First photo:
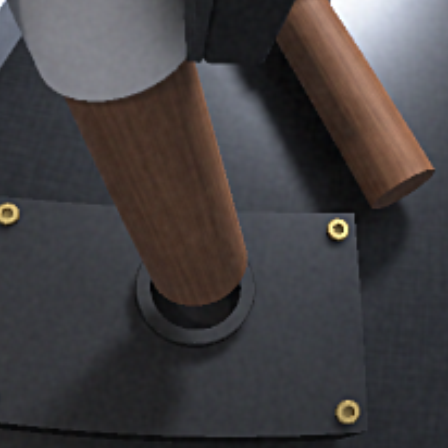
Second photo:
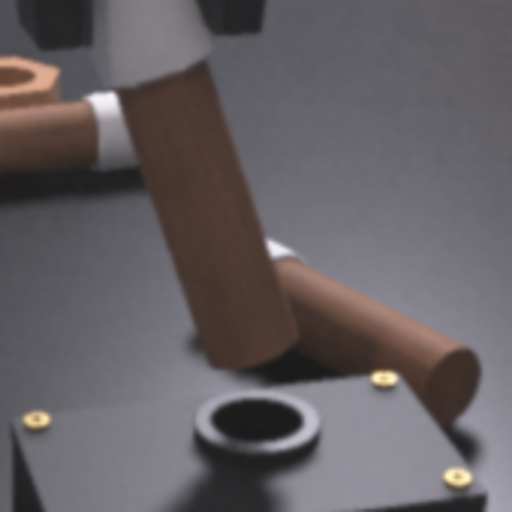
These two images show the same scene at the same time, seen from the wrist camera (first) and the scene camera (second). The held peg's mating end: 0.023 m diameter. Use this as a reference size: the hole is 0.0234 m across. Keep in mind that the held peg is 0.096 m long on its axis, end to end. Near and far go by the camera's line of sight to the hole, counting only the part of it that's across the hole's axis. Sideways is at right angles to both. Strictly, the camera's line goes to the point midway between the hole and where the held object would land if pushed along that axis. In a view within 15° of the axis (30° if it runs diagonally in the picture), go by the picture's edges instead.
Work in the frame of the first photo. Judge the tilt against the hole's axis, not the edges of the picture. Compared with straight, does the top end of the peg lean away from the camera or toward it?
away
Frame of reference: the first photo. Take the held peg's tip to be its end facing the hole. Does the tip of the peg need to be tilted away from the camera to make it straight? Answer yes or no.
yes
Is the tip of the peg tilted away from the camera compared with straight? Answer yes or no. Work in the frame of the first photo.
no
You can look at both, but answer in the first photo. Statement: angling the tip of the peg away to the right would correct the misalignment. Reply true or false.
false
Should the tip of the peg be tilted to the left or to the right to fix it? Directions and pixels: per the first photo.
The tip should be tilted to the left.
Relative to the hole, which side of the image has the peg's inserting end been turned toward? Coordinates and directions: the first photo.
Right
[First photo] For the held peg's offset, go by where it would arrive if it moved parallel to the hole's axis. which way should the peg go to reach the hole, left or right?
right
